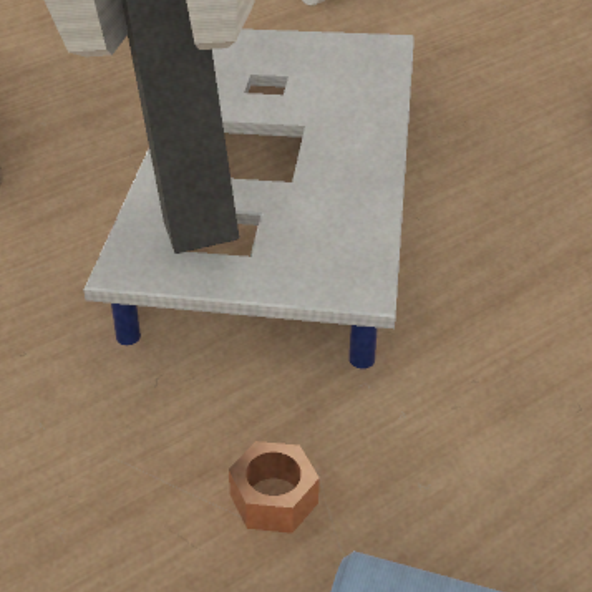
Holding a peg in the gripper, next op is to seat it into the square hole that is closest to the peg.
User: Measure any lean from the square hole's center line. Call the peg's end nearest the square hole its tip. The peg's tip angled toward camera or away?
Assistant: toward
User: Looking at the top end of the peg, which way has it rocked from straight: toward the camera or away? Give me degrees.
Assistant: Away from the camera, 6°
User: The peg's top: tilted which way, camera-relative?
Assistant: Away from the camera.
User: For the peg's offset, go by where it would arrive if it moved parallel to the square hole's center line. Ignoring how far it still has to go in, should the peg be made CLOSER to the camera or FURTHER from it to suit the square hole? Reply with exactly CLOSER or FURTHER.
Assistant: FURTHER
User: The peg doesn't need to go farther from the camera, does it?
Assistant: Yes, it does.
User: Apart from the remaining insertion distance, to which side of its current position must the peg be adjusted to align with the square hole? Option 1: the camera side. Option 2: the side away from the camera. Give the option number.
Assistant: 2
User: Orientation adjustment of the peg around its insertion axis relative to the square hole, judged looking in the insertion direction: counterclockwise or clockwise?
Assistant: clockwise
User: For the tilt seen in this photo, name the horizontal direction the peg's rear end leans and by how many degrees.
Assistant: Left, 5°
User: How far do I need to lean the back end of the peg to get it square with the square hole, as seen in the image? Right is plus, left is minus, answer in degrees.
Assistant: 5°
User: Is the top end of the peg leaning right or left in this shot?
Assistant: Left.
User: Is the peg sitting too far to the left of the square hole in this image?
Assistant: Yes
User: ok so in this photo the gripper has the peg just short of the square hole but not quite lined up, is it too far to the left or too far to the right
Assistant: too far to the left
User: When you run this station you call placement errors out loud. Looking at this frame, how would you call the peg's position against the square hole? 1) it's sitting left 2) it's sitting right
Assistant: 1
